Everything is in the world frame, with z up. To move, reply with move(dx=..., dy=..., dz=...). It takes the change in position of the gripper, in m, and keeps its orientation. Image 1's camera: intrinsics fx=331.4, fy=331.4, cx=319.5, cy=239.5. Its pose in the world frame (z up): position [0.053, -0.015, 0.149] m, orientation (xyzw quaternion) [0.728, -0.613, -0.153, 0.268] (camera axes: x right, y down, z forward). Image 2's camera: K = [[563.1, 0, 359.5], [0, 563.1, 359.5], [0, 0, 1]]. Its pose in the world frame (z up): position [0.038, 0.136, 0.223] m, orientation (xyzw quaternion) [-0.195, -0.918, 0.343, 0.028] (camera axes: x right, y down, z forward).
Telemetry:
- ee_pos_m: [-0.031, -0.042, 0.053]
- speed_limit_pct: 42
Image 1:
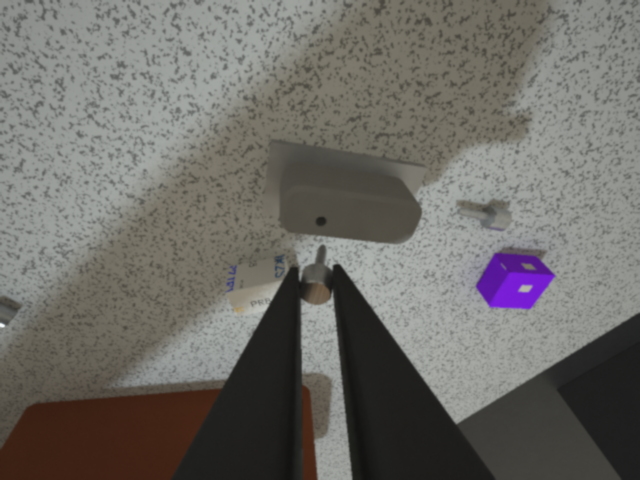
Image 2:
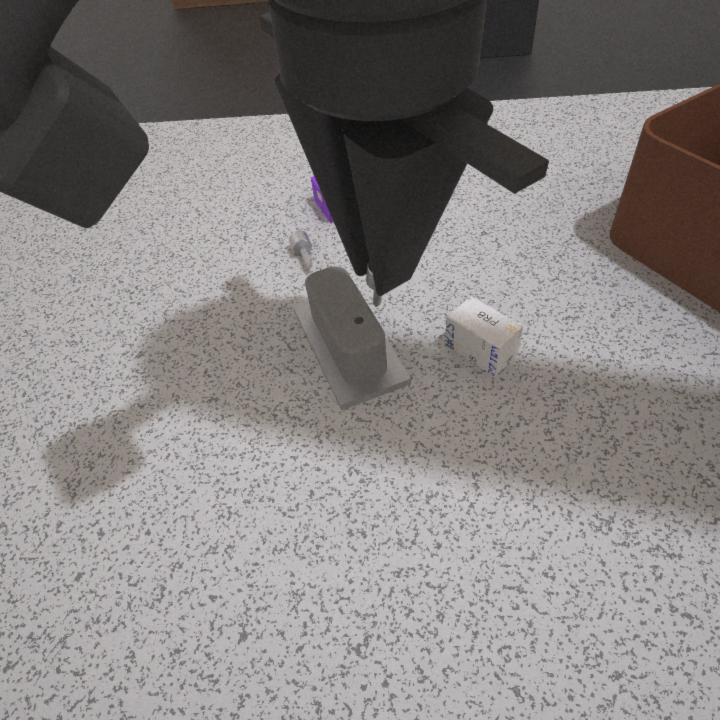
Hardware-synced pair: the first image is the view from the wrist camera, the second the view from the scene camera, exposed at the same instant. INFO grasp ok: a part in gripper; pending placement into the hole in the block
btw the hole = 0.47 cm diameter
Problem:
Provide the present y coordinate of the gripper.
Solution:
-0.042 m
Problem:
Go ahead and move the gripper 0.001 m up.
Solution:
move(dx=0.000, dy=0.000, dz=0.001)
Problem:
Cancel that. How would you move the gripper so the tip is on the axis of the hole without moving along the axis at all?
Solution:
move(dx=0.011, dy=0.003, dz=0.000)
